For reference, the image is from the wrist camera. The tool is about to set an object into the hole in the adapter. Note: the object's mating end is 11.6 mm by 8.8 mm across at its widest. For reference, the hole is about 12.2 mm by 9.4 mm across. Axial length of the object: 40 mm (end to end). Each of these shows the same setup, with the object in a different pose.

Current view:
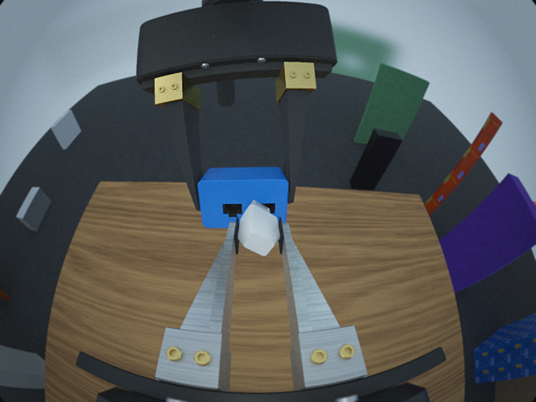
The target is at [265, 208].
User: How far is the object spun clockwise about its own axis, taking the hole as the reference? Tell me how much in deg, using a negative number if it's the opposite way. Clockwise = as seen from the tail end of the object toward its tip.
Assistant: 32
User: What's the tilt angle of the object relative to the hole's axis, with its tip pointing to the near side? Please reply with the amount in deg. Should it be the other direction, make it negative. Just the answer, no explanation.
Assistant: -1
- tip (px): [258, 208]
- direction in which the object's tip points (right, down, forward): [-0.04, -0.39, 0.92]
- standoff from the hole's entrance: 0.000 m

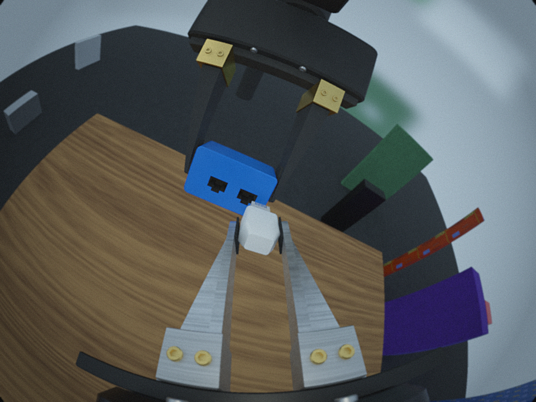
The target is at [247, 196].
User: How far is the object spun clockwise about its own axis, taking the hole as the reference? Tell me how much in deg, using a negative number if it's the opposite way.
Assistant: -4
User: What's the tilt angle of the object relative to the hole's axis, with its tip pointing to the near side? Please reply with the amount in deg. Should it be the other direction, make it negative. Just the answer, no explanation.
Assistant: 0
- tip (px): [258, 208]
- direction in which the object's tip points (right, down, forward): [-0.04, -0.38, 0.92]
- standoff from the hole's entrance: 0.008 m

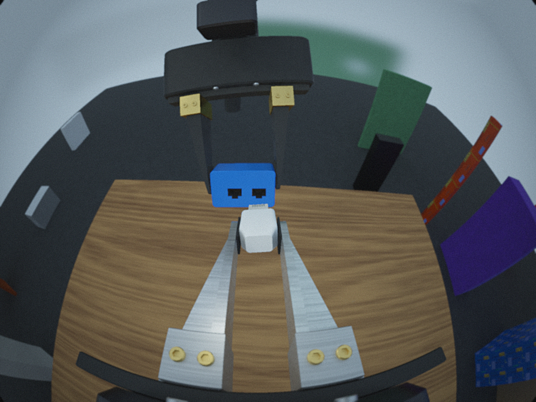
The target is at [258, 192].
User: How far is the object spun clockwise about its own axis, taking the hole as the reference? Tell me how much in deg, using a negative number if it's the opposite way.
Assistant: -4
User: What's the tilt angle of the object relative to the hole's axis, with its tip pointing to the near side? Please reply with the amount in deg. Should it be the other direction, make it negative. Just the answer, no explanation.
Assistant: -1
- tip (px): [258, 209]
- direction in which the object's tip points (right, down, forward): [-0.04, -0.36, 0.93]
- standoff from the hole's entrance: 0.049 m

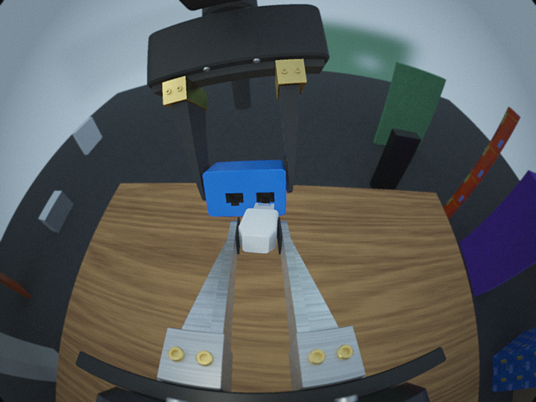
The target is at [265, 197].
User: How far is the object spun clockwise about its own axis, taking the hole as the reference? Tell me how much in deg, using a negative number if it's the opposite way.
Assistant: 3
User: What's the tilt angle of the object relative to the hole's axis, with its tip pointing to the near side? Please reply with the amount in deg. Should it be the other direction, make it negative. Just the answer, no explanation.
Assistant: 0
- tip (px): [264, 208]
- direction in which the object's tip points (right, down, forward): [0.09, -0.39, 0.92]
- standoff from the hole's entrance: 0.011 m

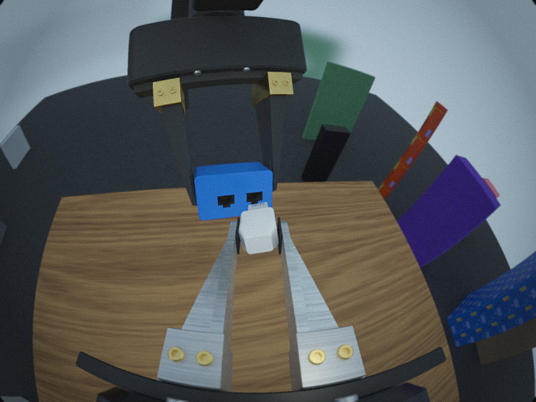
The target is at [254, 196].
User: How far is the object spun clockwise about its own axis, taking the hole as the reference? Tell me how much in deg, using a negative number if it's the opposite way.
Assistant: -10
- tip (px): [258, 208]
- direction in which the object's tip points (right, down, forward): [-0.04, -0.39, 0.92]
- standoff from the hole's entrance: 0.022 m

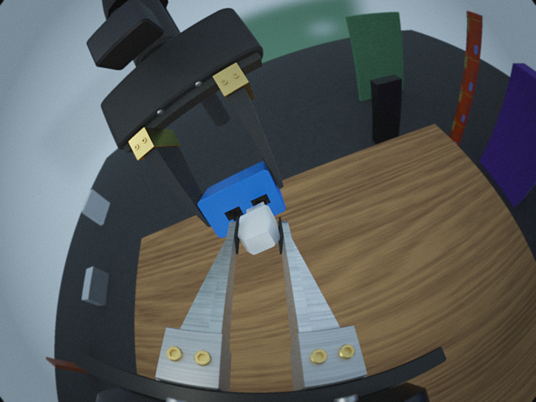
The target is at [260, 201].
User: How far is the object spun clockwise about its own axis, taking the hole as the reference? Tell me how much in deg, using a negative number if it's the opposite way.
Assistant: 0
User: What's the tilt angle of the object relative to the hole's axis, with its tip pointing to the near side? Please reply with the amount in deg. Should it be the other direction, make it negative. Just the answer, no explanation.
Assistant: -3
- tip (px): [257, 209]
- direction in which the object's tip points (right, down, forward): [-0.08, -0.34, 0.94]
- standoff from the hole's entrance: 0.012 m

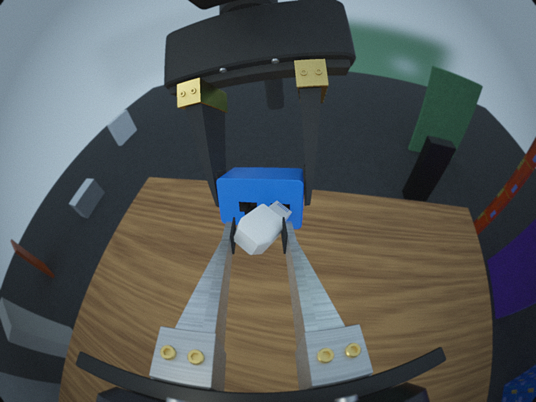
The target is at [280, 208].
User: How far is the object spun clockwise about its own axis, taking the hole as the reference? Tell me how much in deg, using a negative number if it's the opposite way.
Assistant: 29
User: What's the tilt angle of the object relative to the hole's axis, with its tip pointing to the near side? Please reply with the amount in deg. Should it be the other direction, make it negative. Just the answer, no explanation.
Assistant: 5
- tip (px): [282, 209]
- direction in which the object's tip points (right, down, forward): [0.49, -0.35, 0.80]
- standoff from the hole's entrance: 0.002 m

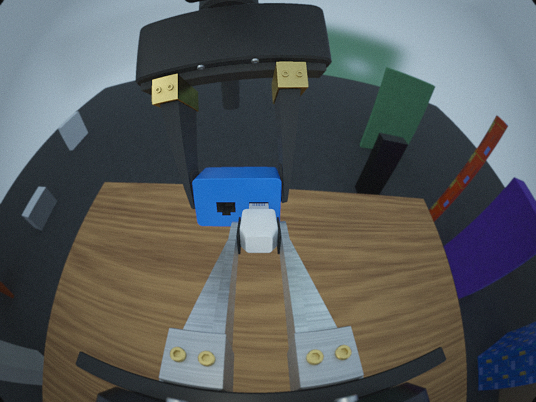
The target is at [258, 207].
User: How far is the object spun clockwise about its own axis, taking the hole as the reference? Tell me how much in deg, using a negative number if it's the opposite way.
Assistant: 0
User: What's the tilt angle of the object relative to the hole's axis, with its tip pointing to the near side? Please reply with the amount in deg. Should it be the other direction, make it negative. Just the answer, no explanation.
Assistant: 0
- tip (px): [258, 208]
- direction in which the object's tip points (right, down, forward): [-0.04, -0.39, 0.92]
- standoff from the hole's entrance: 0.001 m
